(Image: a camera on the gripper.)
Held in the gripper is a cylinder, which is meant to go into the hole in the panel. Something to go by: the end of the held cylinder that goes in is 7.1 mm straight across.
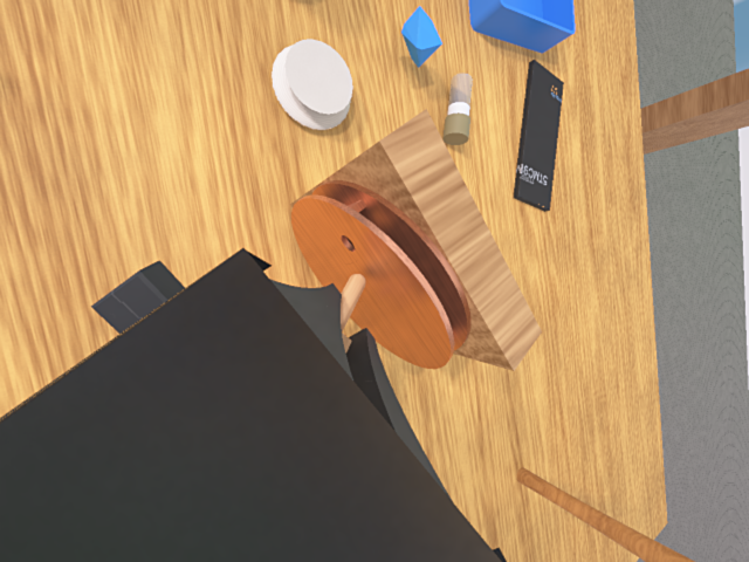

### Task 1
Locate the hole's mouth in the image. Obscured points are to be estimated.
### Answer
(347, 243)

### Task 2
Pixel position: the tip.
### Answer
(360, 276)

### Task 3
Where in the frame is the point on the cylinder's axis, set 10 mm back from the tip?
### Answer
(351, 293)

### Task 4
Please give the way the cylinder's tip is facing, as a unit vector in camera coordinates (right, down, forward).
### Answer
[0.33, -0.69, 0.65]

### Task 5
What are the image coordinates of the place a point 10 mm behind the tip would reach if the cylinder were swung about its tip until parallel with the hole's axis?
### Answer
(343, 291)

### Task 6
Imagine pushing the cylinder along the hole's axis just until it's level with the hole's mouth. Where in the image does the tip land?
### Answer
(362, 274)

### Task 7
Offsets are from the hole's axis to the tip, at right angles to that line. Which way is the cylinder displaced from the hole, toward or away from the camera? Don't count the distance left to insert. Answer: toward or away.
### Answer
away

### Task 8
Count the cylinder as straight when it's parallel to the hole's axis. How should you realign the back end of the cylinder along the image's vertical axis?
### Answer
Tilt it up

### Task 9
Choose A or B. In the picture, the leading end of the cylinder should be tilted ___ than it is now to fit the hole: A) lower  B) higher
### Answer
A

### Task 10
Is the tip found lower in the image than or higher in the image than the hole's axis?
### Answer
lower

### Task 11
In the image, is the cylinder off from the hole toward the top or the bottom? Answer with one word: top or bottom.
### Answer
bottom

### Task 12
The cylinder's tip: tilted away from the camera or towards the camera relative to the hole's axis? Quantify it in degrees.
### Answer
21.5° away

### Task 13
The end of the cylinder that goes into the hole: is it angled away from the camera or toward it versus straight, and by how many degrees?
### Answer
Away from the camera, 21.5°
